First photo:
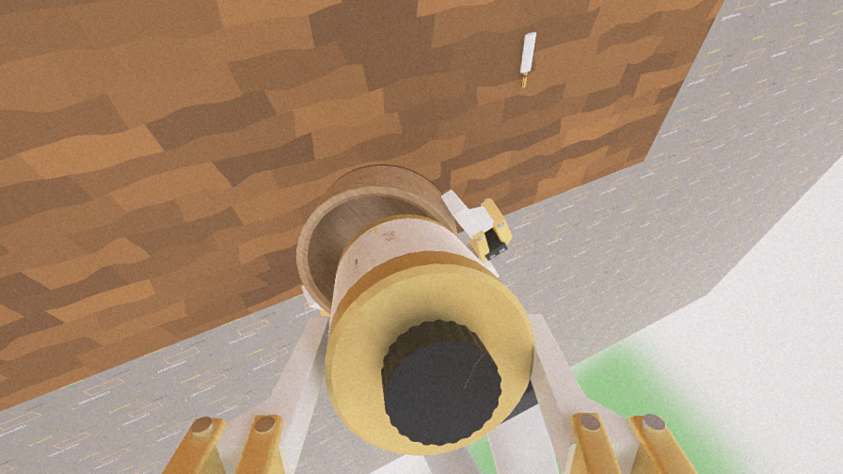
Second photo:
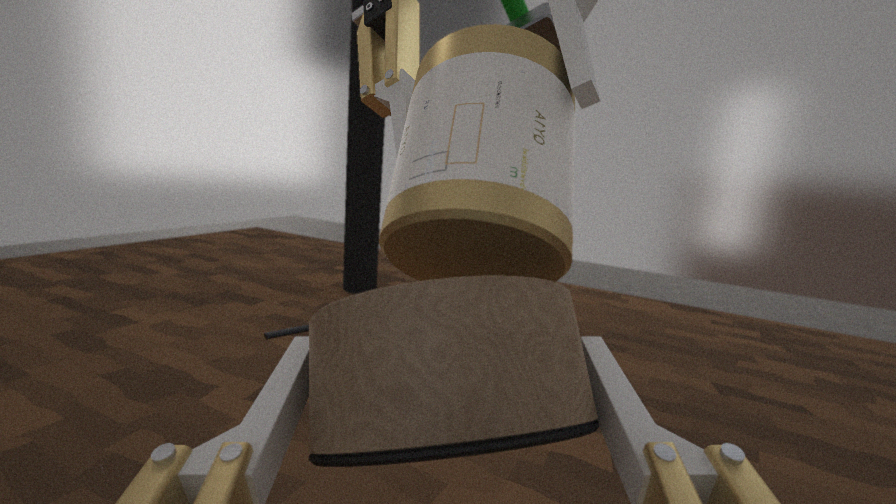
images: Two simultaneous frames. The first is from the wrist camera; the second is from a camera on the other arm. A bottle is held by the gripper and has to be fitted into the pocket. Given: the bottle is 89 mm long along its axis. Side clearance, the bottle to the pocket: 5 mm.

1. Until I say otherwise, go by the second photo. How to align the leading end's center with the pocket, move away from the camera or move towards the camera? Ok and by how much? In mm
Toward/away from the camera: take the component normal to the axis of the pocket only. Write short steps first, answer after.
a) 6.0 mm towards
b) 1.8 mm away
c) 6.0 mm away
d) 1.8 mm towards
The second photo: leading end at (472, 263), pocket at (442, 315)
The first photo: leading end at (404, 278), pocket at (378, 265)
Let g be the gap along the axis, d the offset away from the second photo's camera, and s the offset to the right in the second photo
s ≈ 12.1 mm
In the second photo it looks 15.6 mm out along the axis: 0.98 g - 0.21 d + 0.01 s = 15.6
In the first photo it looks 13.0 mm across the axis (right is positive): -0.67 d + 0.74 s = 13.0
Solving: g = 14.5 mm, d = -6.0 mm
So: c

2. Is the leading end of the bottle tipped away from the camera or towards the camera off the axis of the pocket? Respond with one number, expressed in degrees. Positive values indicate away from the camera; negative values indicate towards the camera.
-5
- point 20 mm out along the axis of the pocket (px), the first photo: (374, 286)
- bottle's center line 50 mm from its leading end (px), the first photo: (420, 327)
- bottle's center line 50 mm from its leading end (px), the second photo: (487, 144)
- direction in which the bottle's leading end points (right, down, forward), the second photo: [-0.14, 0.90, -0.41]
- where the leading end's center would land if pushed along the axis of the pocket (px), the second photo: (478, 306)
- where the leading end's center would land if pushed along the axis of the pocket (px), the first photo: (405, 263)
